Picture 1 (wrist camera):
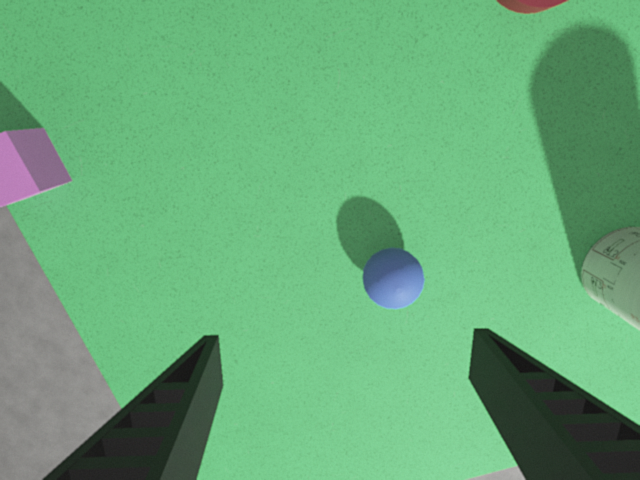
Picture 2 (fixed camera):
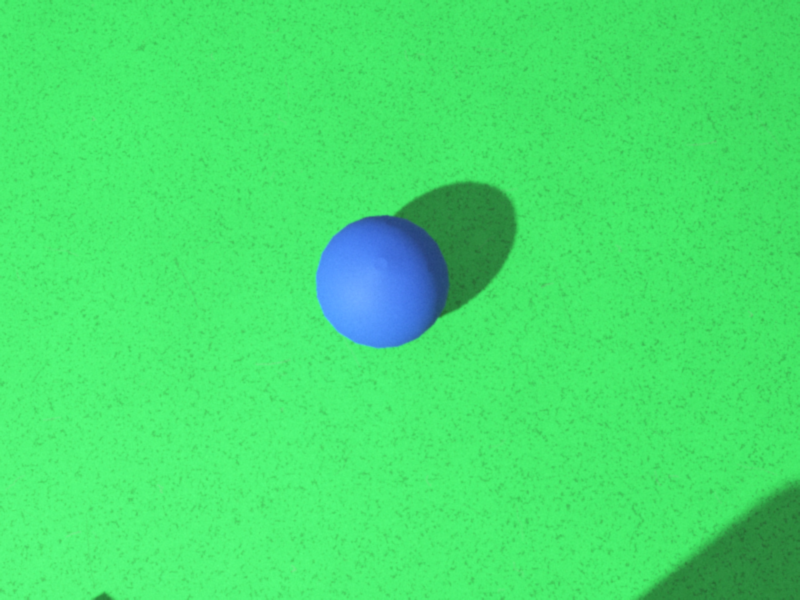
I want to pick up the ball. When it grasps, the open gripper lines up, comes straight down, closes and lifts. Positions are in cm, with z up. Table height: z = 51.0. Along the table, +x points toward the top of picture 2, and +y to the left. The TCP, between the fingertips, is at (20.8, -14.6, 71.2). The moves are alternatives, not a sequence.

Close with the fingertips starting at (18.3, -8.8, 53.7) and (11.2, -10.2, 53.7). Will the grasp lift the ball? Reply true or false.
true

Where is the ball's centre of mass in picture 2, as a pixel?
(382, 282)

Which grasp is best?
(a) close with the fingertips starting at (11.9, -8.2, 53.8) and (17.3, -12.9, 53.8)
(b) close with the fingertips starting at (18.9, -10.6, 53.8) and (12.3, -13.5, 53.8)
(a)

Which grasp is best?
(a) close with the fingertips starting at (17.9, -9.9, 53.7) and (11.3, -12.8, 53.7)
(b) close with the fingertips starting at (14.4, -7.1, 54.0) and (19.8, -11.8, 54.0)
(a)

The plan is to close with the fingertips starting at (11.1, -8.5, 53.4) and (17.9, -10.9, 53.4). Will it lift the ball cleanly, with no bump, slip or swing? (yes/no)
yes
